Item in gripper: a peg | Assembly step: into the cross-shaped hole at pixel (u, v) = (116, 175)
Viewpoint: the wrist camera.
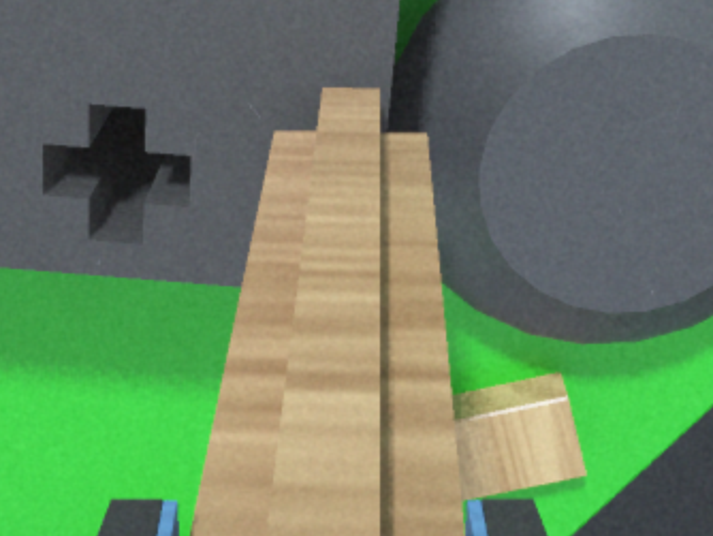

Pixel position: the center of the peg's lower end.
(350, 157)
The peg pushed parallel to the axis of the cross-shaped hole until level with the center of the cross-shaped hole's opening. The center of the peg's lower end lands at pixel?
(350, 149)
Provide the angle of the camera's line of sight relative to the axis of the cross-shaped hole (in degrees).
26
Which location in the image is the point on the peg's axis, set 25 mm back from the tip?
(346, 229)
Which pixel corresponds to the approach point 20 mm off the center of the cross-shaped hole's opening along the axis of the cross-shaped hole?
(91, 223)
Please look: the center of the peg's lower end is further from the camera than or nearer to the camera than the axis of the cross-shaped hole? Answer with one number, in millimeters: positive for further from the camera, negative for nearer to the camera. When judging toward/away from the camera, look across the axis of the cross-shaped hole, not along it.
-17.2
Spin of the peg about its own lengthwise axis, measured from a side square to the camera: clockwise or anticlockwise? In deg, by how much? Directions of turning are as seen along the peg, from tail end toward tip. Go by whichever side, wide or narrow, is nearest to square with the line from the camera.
2° anticlockwise
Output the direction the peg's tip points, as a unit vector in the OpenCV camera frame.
[0.05, -0.38, 0.92]
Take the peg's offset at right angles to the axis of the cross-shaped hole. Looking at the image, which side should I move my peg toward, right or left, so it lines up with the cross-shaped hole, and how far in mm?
Left, 39.1 mm
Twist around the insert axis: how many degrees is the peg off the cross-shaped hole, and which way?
4°, counterclockwise
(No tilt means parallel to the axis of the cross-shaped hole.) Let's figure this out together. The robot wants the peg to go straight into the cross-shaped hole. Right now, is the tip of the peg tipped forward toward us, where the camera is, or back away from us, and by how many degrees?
Forward toward us, 4 degrees.
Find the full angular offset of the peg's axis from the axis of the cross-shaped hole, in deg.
4
